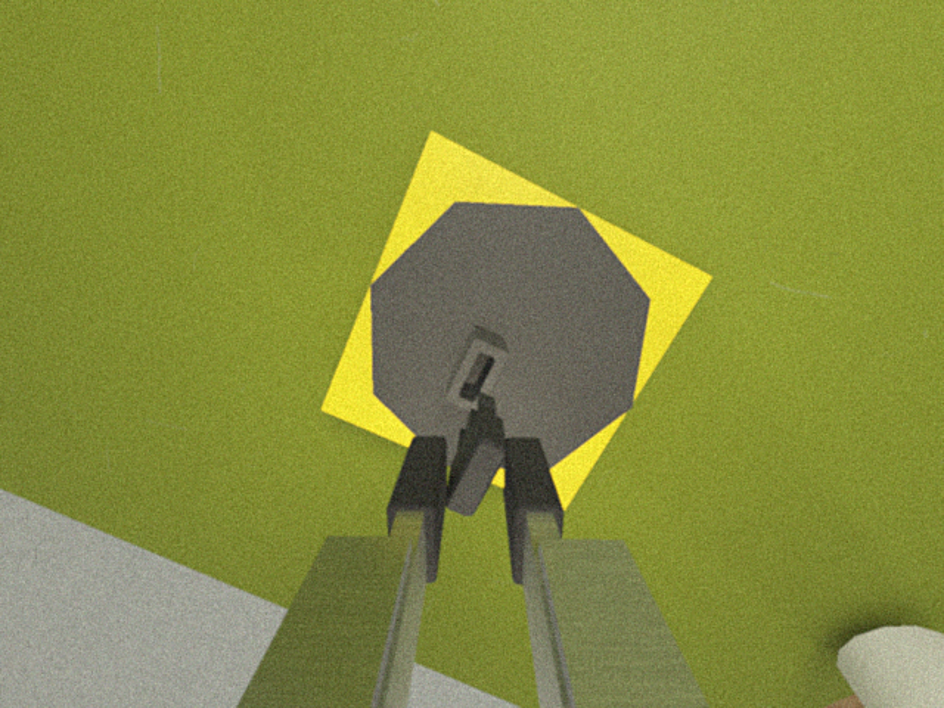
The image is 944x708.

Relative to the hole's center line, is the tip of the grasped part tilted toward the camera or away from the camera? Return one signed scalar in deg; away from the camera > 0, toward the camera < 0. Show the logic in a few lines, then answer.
If it were straight, the grasped part would be seen about 24° from end-on
It's seen about 24° from end-on
Its tail end leans 24 - 24 = 0°
=> 0
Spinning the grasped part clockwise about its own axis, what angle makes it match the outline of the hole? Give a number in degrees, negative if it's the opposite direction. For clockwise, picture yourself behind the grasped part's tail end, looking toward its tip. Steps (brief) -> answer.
Across its tip, its midline runs from (469, 411) to (484, 418)
Matched to the hole, that would run from (469, 411) to (484, 418)
So it's rolled about 0°
=> 0
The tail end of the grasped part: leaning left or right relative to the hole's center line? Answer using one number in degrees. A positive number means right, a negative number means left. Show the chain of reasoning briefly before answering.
Tip at (476, 415)
30 mm back along its center line: (476, 452)
If it were straight, that would be at (476, 452)
The difference has a component of 0.4 px left
At about 2.96 px/mm, that's 0.4 / 2.96 = 0.1 mm
Its tail end leans asin(0.1 / 30) = 0° that way
=> 0
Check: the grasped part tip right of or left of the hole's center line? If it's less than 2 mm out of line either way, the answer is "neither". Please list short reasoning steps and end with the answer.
Tip at (476, 415), hole at (476, 377)
Gap along the axis ≈ 20.0 mm
Pushed straight in, it lands at (477, 397)
Its miss has a component of 0.7 px right
Scale that way ≈ 2.15 px/mm
Offset = 0.7 / 2.15 = 0.3 mm
=> neither
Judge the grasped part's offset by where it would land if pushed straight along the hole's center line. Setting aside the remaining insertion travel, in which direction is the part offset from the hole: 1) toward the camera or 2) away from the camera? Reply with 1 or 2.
2
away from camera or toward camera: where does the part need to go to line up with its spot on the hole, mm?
toward camera, 9.8 mm
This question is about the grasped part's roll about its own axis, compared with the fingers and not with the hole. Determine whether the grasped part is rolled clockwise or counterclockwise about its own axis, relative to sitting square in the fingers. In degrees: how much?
clockwise, 25°
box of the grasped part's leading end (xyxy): [459, 391, 495, 438]
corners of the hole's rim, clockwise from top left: (479, 351), (496, 359), (473, 403), (457, 395)
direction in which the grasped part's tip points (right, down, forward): [0.02, -0.25, 0.97]
